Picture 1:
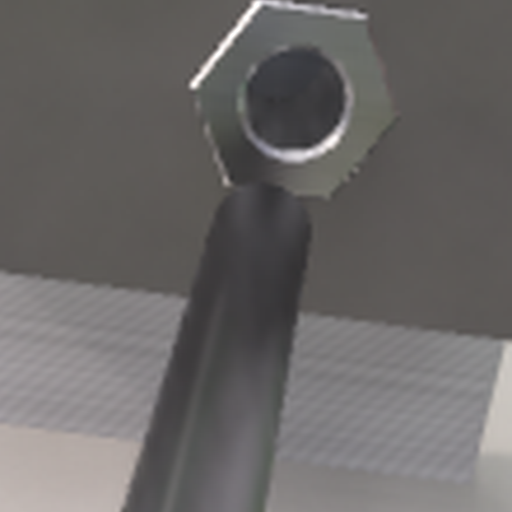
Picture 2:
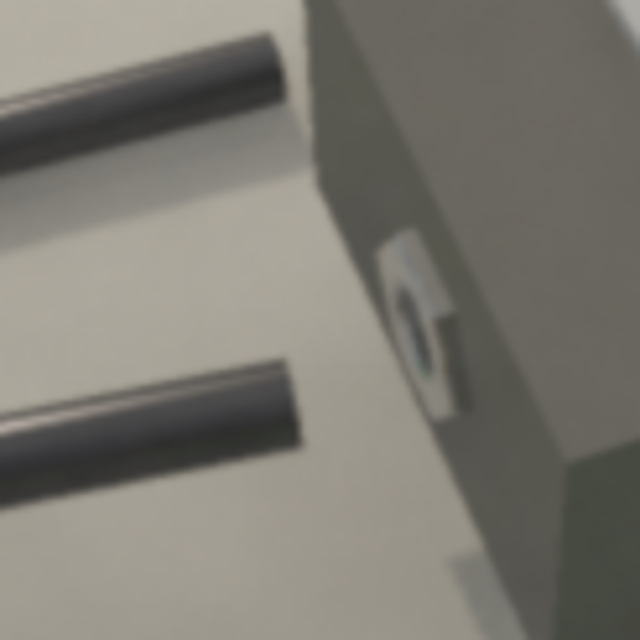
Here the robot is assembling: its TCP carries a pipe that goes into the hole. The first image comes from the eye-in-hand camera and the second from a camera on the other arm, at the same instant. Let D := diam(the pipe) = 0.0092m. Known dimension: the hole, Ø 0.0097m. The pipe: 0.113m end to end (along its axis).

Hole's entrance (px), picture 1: (295,102)
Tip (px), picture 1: (261,232)
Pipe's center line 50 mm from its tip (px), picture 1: (214,426)
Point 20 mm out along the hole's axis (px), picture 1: (314,160)
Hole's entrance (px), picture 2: (413,331)
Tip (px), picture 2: (293,403)
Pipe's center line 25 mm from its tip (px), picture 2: (37,455)
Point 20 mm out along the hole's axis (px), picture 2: (212,396)
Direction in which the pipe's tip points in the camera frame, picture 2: [0.97, -0.19, 0.15]
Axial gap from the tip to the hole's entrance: 11.6 mm
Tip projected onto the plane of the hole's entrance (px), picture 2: (405,367)
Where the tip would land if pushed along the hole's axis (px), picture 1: (253,196)
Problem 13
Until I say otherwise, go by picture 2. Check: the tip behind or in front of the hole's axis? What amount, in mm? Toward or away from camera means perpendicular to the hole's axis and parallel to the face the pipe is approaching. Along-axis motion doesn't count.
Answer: Behind, 9.2 mm
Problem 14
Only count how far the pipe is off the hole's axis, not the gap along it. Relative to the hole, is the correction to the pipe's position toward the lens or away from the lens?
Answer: Toward the lens
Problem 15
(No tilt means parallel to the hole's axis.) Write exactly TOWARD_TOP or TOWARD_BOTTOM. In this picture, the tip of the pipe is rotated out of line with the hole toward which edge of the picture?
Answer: TOWARD_BOTTOM
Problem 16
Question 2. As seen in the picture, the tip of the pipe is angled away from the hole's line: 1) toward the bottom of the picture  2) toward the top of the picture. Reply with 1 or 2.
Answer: 1
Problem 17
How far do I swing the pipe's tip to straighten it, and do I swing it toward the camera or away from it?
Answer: 4°, away from the camera
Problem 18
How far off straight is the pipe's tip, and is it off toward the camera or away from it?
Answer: 4°, toward the camera
